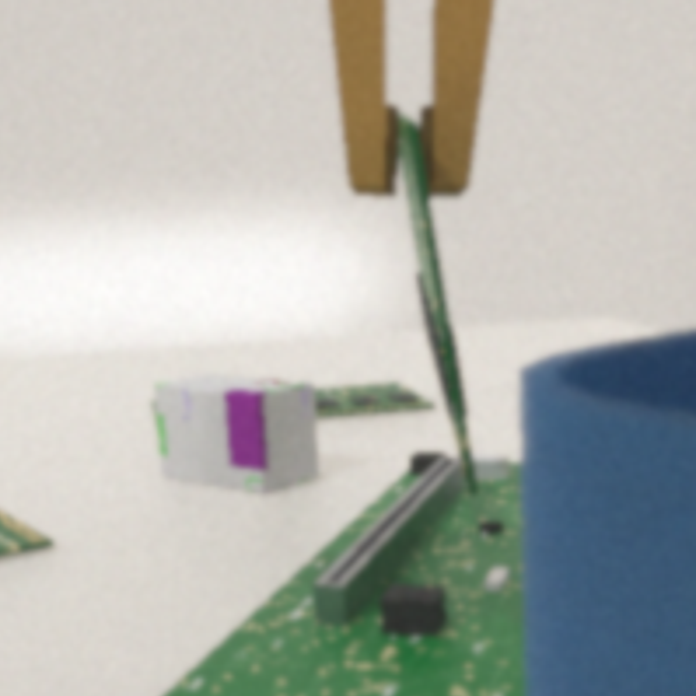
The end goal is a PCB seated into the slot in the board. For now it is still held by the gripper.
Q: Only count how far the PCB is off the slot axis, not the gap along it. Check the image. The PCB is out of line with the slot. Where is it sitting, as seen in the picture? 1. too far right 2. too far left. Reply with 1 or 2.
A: 1

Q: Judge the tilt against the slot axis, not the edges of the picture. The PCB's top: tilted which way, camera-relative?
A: Toward the camera.

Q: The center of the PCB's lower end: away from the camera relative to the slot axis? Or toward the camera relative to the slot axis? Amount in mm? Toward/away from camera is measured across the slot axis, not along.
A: Unclear from this view: probably between 1.0 mm toward and 11.0 mm away. A closer look or another angle would help.

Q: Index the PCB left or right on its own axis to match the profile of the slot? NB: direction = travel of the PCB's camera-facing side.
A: left

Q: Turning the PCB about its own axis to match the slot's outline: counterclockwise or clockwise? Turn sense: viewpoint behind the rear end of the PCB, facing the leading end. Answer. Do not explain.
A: clockwise

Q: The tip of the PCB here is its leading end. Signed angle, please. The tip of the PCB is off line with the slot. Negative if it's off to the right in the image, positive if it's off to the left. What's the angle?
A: -7.6°

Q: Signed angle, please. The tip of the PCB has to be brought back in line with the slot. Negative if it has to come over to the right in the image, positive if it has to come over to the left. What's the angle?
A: 7.6°

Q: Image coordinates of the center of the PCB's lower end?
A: [453, 421]

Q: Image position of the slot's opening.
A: [402, 508]

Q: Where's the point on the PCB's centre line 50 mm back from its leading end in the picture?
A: [410, 169]

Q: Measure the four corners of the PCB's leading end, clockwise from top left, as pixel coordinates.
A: [436, 373], [443, 371], [477, 489], [468, 490]

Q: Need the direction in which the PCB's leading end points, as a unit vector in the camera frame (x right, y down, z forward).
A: [0.17, 0.94, 0.30]

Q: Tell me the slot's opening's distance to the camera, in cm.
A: 25.0 cm

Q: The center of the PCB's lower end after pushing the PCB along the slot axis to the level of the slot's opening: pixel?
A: [456, 497]

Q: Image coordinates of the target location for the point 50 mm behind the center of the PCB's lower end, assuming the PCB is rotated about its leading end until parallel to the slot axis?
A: [445, 165]

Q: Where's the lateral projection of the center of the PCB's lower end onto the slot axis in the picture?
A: [398, 430]
